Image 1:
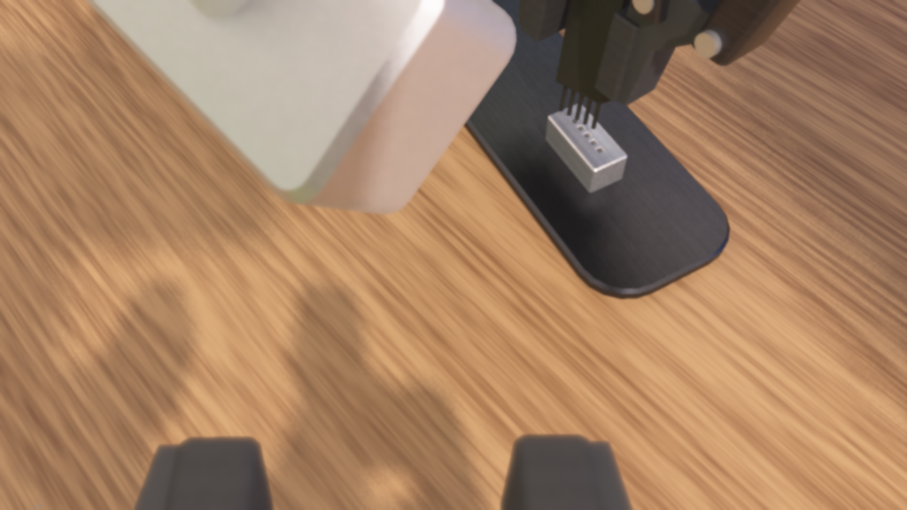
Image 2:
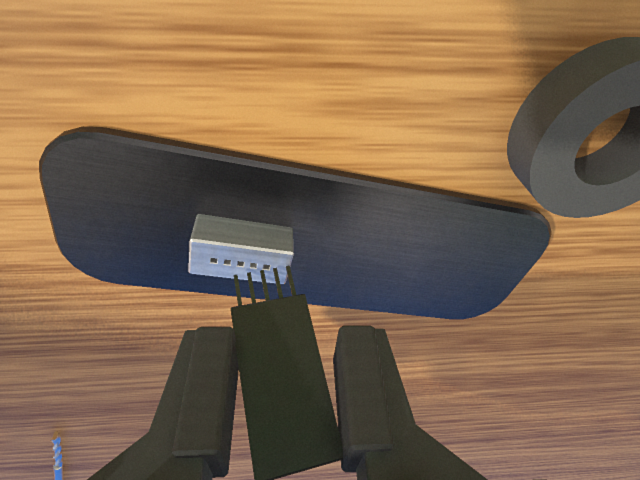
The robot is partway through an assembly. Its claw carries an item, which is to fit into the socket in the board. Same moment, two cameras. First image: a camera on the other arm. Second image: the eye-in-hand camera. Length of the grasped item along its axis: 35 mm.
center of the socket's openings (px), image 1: [587, 135]
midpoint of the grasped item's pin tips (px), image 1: [576, 119]
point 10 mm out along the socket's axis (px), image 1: [593, 103]
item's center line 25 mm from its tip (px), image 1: [598, 12]
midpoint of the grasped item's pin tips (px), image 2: [261, 270]
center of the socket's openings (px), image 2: [240, 264]
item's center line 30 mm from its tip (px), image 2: [294, 438]
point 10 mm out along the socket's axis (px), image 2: [235, 304]
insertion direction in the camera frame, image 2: [-0.07, -0.66, 0.75]
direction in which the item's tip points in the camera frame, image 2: [-0.24, -0.84, 0.49]
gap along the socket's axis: 1.3 mm
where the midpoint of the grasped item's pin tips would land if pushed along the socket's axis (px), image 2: [262, 266]
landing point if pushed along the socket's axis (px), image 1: [576, 123]
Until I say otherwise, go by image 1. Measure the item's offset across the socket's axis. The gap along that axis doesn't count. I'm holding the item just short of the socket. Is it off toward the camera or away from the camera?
It's off away from the camera.
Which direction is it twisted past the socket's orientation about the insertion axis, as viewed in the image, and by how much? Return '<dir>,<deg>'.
counterclockwise,11
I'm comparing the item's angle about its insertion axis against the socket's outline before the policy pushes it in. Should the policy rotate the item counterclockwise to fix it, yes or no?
No.
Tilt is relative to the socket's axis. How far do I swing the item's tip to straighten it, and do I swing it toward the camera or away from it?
21°, away from the camera
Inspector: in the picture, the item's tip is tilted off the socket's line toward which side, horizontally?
Left
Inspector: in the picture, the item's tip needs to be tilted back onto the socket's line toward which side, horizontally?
Right
